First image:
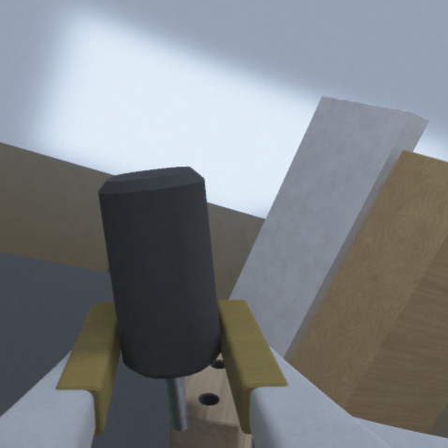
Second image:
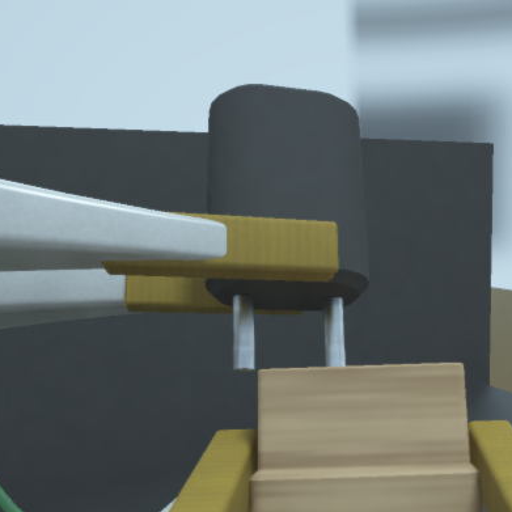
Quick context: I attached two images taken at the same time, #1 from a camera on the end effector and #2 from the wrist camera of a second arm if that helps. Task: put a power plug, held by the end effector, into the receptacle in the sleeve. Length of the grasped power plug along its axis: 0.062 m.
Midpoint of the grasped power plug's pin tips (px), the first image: [179, 403]
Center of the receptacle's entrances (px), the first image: [214, 380]
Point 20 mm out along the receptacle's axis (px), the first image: [213, 316]
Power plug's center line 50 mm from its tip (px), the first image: [156, 220]
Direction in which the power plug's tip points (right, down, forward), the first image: [0.12, 0.98, 0.18]
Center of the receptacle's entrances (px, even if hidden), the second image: [360, 370]
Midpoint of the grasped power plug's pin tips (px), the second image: [290, 372]
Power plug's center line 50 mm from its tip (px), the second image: [285, 158]
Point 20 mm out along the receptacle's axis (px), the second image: [357, 271]
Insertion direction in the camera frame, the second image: [0.03, 0.98, -0.19]
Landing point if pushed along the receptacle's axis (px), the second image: [290, 376]
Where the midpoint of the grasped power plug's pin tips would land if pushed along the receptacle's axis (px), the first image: [179, 406]
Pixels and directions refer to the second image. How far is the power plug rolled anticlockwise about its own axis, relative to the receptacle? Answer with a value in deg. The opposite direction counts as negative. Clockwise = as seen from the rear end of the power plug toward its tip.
15.3
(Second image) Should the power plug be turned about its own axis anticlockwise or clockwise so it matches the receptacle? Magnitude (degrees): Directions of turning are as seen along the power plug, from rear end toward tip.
Clockwise, 15.3°
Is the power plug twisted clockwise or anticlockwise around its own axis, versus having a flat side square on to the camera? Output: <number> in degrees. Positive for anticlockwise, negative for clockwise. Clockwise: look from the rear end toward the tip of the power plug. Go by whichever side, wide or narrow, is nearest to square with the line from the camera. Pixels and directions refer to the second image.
8.6
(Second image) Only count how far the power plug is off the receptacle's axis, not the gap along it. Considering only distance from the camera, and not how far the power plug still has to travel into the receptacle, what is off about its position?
It is too far from the camera
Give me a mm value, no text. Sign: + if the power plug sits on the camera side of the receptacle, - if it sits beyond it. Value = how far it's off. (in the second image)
-8.0
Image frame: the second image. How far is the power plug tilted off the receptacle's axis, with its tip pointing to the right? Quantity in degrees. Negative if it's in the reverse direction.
0.9
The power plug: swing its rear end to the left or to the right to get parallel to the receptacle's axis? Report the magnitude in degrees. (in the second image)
Right, 0.9°
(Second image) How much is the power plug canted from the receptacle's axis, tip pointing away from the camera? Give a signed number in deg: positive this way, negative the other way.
-5.2
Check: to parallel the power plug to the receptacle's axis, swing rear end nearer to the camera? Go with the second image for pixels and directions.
Yes
